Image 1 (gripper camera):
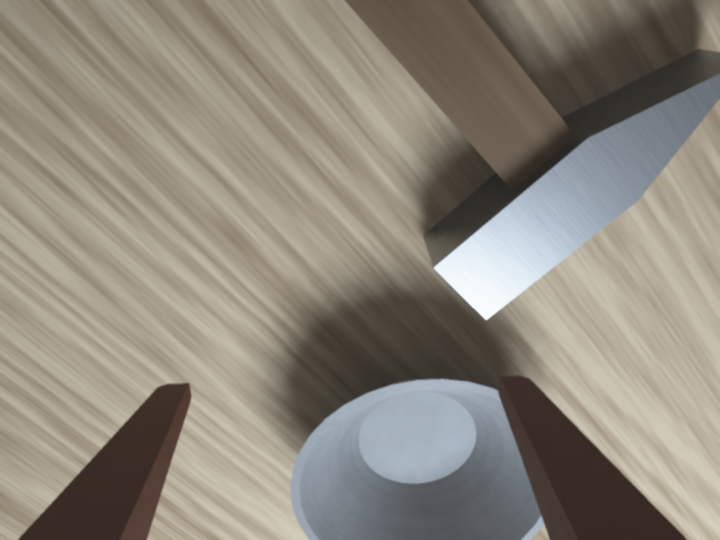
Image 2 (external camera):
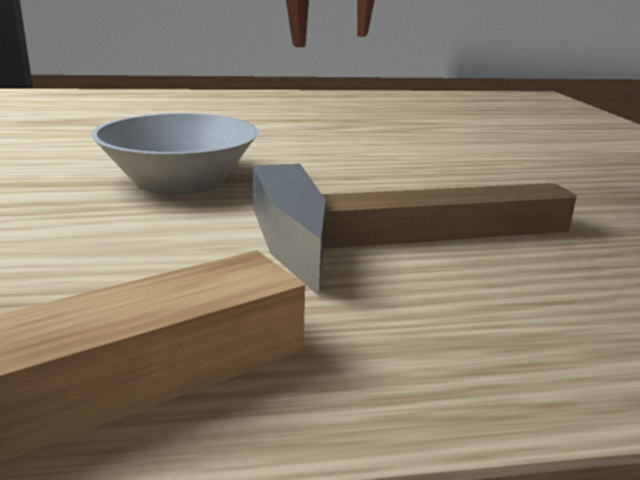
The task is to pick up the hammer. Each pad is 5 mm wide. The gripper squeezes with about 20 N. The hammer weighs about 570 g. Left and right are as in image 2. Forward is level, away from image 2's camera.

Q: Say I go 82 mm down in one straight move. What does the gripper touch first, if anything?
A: The hammer
